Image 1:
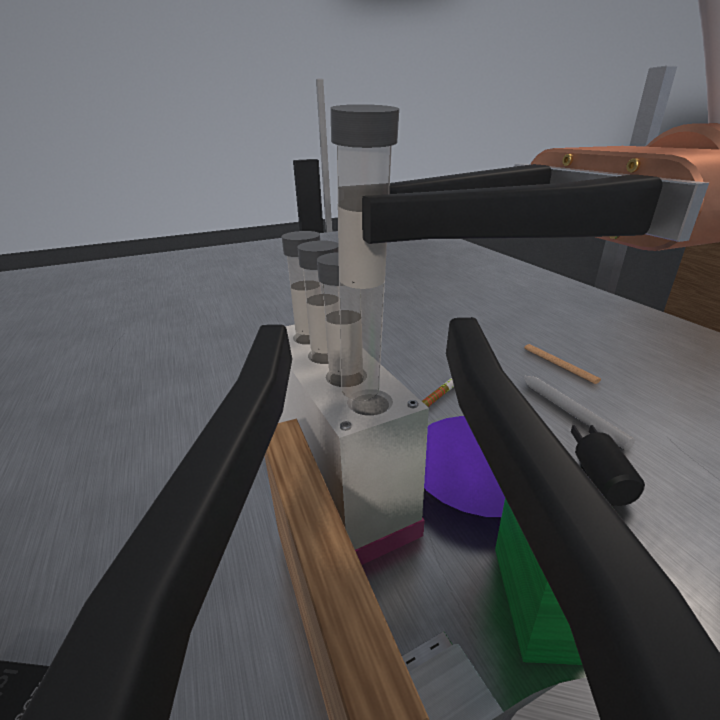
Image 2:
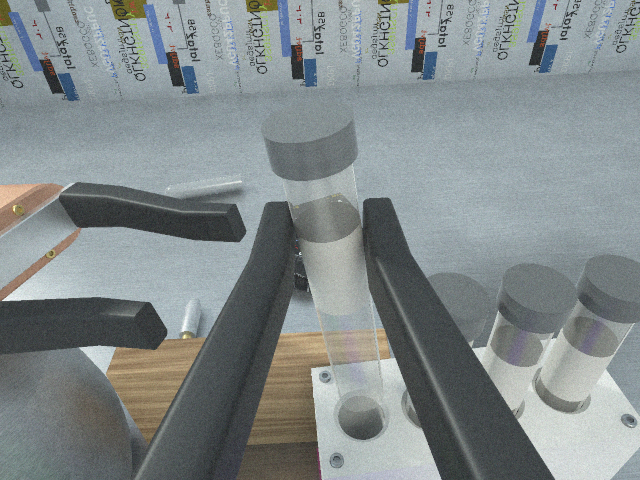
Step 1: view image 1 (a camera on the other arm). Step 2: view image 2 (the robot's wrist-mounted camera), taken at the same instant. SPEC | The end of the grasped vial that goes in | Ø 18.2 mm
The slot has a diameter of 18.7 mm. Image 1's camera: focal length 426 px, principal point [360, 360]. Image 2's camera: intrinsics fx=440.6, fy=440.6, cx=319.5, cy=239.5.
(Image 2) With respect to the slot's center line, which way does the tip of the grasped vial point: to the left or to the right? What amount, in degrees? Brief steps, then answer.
Tip at [361, 392]
50 mm back along its center line: [344, 308]
If it were straight, that would be at [364, 307]
The difference has a component of 19.8 px to the left
At about 3.1 px/mm, that's 19.8 / 3.1 = 6.4 mm
Its rear end leans asin(6.4 / 50) = 7° that way, so its tip points to the right
Final answer: Right, 7°
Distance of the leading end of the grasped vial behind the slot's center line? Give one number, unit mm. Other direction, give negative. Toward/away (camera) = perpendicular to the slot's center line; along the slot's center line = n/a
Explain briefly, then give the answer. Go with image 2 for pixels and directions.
Image 2: tip at [361, 392], slot at [361, 414]
Image 1: tip at [360, 389], slot at [369, 401]
Let g be the gap along the axis, d the offset away from image 2's camera, and s the offset to the right in image 2
s ≈ -0.4 mm
In image 2 it looks 8.2 mm out along the axis: 0.48 g + 0.88 d = 8.2
In image 1 it looks 6.0 mm out along the axis: 0.82 g - 0.14 d + 0.55 s = 6.0
Solving: g = 8.4 mm, d = 4.7 mm
Final answer: 4.7
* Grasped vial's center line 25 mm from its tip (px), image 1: [360, 345]
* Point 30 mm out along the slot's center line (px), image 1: [368, 347]
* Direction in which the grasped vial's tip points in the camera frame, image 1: [-0.01, 0.81, 0.59]
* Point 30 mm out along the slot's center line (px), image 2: [363, 371]
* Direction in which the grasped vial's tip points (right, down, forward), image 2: [0.17, 0.76, 0.63]
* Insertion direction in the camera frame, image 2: [0.04, 0.77, 0.64]
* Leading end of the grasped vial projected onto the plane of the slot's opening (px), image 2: [360, 403]
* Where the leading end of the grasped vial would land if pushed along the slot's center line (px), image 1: [360, 403]
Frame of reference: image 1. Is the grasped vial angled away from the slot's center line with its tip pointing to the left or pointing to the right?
Left
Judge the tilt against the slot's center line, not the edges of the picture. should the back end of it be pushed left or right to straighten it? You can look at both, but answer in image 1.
left
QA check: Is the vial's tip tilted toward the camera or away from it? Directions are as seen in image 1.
The tip is tilted 7° away from the camera.
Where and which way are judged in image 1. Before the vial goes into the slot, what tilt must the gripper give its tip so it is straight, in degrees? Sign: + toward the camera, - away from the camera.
+7°
